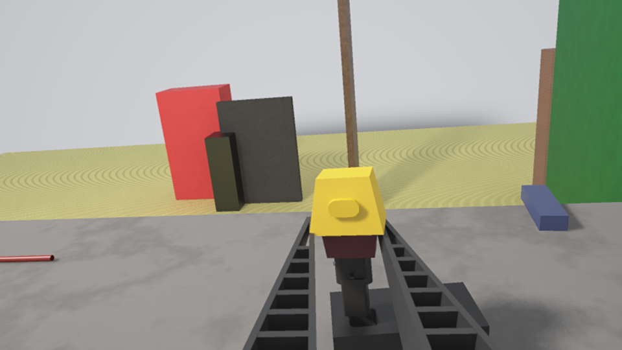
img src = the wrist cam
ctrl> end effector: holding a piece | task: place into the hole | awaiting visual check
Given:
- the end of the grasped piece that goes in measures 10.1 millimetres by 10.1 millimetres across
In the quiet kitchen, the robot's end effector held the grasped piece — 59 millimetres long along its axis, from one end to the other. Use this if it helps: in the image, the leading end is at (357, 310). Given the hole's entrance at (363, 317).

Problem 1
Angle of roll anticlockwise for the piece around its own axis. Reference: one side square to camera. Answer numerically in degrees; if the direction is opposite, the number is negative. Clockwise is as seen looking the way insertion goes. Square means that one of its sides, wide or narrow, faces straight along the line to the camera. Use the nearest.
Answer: -8.7
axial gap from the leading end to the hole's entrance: 3 mm
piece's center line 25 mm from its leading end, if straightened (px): (353, 256)
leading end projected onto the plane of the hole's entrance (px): (357, 317)
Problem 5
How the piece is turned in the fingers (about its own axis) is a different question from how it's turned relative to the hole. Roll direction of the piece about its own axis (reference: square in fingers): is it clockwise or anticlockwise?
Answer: clockwise
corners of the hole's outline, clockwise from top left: (348, 310), (375, 308), (378, 324), (350, 326)
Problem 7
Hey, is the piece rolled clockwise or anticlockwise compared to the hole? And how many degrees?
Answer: 11.3 deg clockwise
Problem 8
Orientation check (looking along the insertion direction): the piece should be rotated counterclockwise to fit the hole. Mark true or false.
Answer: True
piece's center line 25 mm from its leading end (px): (352, 254)
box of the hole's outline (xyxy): [348, 308, 378, 326]
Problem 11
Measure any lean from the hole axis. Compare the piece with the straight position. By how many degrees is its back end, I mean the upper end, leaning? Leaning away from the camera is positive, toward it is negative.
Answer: +5.0°
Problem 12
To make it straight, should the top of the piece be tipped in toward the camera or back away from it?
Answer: It should be tipped 5.0 degrees in toward the camera.
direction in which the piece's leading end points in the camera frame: [0.10, 0.97, 0.22]
